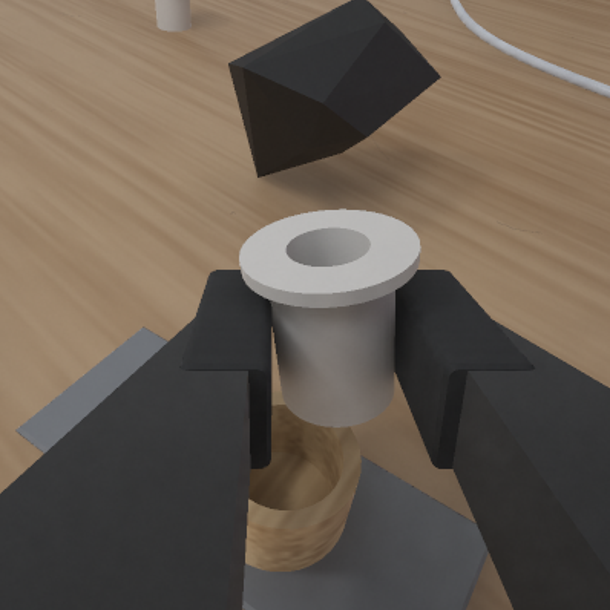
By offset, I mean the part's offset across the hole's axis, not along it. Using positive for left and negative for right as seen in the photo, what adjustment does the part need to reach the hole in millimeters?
+7 mm
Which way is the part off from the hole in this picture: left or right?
right
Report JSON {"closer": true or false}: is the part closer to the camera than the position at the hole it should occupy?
{"closer": false}
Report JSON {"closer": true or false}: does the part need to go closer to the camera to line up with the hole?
{"closer": true}
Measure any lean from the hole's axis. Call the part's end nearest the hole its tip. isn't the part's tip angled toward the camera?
yes
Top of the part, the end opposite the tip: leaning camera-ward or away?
Away
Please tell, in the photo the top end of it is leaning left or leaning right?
left
